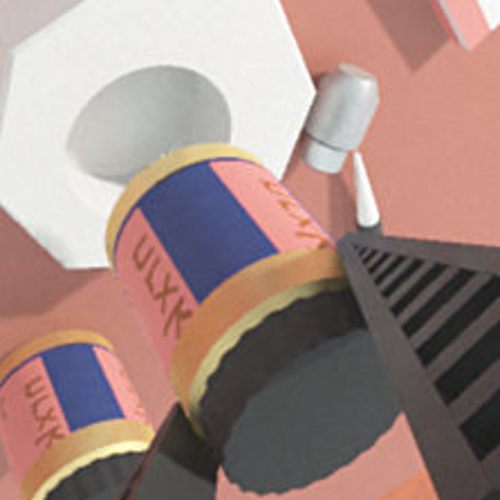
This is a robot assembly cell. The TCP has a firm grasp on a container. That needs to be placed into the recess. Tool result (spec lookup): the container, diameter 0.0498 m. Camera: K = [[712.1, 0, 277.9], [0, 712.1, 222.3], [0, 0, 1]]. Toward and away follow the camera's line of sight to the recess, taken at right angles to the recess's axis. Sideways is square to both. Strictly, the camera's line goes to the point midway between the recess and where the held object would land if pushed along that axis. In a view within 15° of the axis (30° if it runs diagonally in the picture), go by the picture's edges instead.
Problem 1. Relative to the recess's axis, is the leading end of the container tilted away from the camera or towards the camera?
away
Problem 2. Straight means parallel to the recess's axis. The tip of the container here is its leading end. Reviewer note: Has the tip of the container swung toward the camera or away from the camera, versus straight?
The tip has swung 2° away from the camera.
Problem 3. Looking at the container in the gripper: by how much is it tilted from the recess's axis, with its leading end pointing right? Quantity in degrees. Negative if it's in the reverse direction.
+1
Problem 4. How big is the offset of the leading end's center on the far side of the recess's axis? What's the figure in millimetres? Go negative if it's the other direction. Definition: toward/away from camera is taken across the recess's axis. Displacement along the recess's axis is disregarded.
+5.2
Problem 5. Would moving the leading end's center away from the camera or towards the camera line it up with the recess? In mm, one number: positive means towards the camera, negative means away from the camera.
+5.2
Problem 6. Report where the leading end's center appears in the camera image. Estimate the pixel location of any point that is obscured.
(191, 220)
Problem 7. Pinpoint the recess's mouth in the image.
(152, 147)
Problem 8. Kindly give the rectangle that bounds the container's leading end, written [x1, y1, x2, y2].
[109, 146, 265, 286]
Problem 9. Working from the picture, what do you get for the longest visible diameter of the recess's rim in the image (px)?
178 px
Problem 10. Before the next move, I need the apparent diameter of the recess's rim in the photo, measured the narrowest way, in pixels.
142 px
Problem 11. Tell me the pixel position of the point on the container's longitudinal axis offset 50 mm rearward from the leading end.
(277, 343)
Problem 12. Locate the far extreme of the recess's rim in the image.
(190, 199)
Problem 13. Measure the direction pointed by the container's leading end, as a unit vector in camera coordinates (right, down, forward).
[-0.47, -0.56, 0.69]
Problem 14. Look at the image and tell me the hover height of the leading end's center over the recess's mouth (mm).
29.0 mm
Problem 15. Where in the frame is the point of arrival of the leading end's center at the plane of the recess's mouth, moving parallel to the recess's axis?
(151, 165)
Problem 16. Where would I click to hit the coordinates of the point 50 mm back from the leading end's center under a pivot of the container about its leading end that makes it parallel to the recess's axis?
(283, 346)
